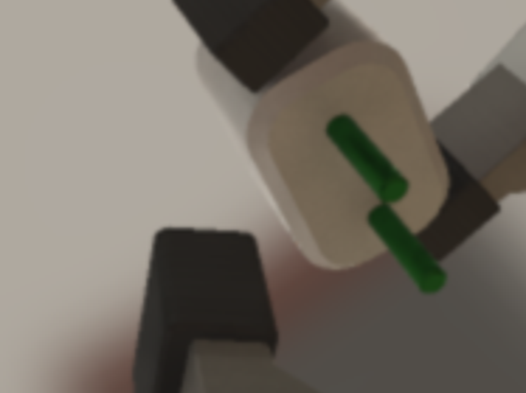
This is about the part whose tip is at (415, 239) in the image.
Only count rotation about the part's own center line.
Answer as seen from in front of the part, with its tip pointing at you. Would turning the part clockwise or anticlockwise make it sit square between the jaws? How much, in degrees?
16° anticlockwise
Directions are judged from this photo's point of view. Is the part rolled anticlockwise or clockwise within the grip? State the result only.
Clockwise
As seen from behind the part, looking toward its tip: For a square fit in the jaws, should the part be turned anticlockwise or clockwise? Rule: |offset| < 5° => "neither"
Clockwise
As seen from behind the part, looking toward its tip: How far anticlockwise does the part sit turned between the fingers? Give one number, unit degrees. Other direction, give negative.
16
